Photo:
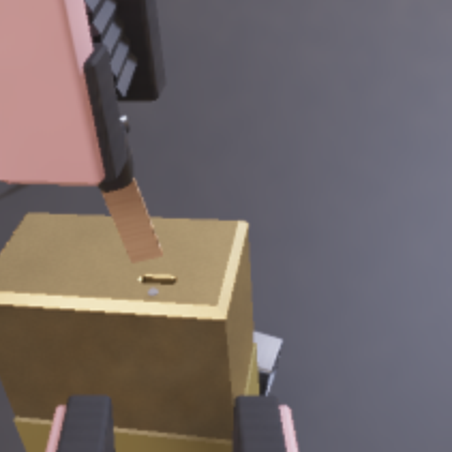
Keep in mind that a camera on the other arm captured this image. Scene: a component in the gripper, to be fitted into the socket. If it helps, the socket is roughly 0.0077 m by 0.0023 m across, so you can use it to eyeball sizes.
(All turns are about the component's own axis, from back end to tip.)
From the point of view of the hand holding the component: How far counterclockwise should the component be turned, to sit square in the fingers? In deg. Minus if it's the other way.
-9.5

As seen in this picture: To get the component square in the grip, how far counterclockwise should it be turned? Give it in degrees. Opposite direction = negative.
-9.5
